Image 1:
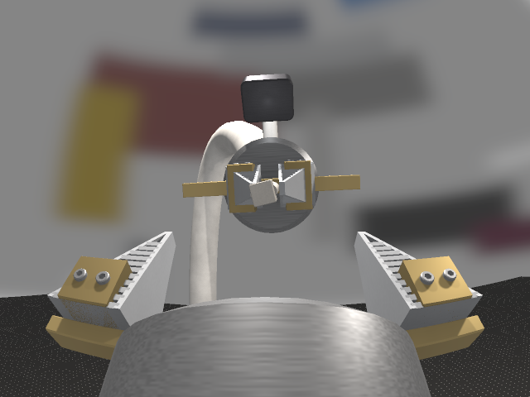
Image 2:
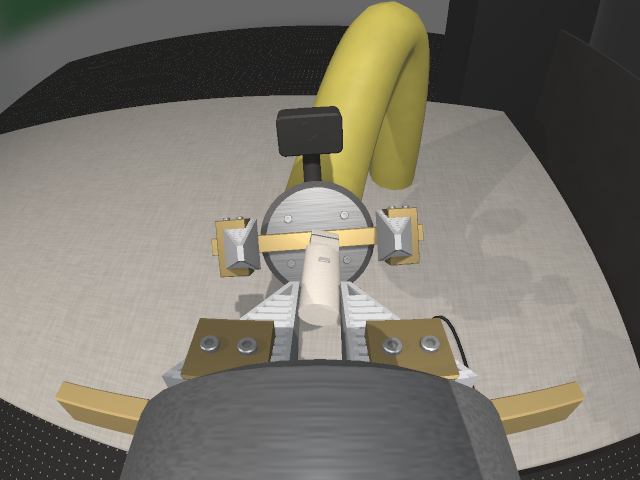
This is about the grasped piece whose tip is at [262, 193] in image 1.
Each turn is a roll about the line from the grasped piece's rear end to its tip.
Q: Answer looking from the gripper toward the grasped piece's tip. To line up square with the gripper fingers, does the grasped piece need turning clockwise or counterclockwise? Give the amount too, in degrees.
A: 11° counterclockwise
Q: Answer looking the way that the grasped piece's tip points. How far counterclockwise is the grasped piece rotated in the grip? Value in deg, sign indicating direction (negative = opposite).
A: -11
